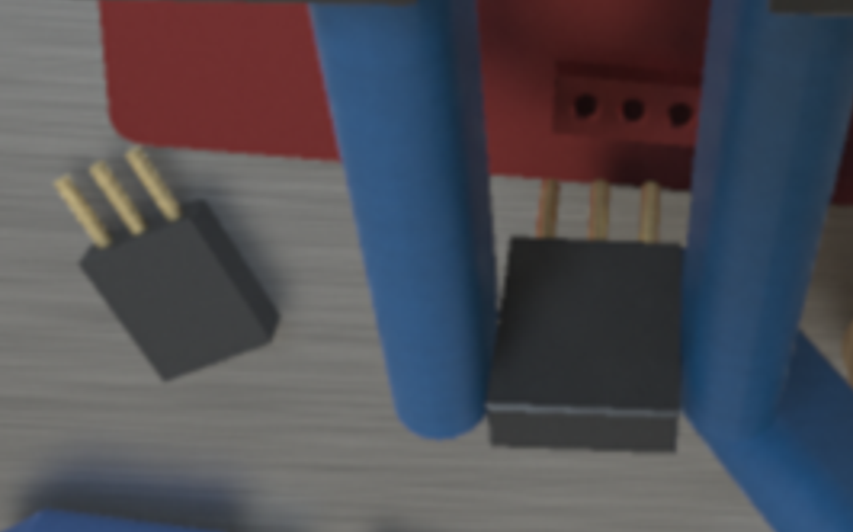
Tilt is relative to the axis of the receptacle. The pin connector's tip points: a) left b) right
b

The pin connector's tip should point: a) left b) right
a

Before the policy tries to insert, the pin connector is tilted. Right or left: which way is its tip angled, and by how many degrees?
Right, 3 degrees

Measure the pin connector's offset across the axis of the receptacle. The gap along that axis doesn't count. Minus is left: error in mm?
-3.6 mm

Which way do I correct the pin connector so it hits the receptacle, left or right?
right

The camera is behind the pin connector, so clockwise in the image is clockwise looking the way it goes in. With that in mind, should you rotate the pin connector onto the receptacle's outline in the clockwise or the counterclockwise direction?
Rotate it in the clockwise direction.

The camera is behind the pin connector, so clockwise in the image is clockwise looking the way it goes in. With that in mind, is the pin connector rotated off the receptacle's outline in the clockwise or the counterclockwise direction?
It's rotated off in the counterclockwise direction.

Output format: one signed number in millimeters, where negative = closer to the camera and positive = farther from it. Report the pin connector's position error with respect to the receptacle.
4.2

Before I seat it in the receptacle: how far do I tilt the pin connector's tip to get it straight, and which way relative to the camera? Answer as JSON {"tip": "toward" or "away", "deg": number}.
{"tip": "away", "deg": 17}

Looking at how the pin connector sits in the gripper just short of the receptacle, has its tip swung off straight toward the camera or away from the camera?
Its tip has swung 17° toward the camera.

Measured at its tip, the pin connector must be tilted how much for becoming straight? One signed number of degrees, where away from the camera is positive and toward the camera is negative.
+17°
